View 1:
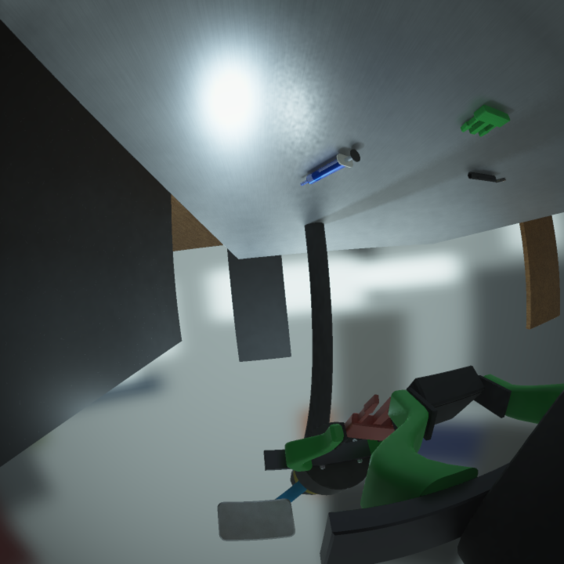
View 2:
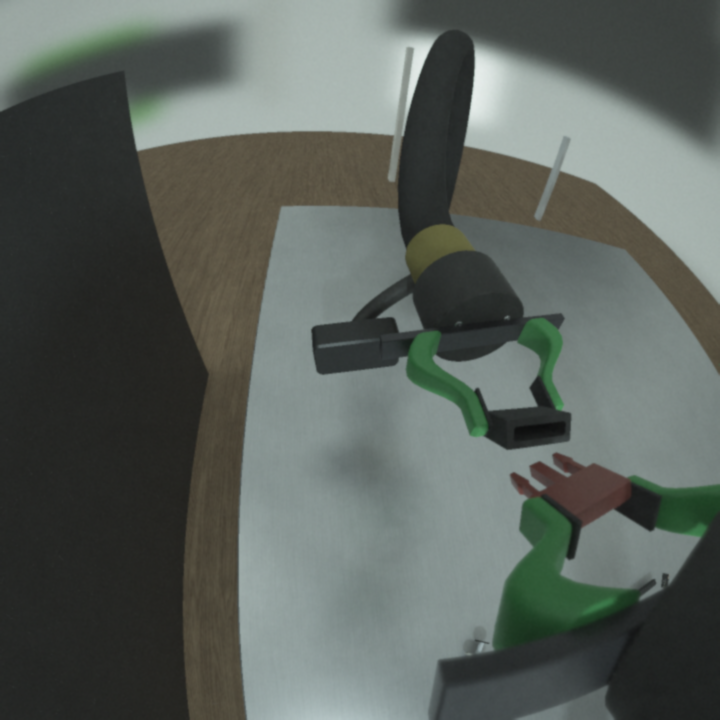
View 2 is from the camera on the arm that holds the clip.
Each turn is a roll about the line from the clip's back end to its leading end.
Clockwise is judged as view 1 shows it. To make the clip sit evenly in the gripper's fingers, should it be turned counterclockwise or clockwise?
Counterclockwise
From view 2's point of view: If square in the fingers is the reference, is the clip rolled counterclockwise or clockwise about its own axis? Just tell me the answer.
Counterclockwise
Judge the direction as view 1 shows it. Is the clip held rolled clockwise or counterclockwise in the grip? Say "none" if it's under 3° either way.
Clockwise
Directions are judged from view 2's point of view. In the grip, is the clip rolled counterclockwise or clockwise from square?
Counterclockwise
